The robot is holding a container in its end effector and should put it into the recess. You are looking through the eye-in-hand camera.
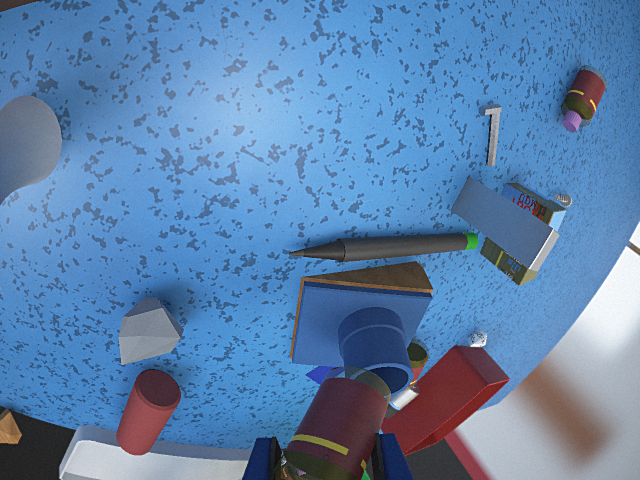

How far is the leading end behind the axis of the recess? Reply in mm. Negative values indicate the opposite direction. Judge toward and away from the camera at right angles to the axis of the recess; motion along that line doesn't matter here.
-33.6
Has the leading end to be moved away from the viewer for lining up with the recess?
yes
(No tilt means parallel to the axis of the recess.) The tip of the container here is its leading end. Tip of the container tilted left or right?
Right
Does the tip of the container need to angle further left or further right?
Further left
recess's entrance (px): x=380, y=383
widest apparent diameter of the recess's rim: 58 px
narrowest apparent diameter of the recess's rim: 29 px
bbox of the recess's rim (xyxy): [351, 366, 408, 397]
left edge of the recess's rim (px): x=351, y=388
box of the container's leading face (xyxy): [331, 365, 387, 400]
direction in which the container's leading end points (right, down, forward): [0.39, -0.47, 0.79]
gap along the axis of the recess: 19.1 mm
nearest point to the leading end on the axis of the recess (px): x=385, y=412
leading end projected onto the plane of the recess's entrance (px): x=354, y=351
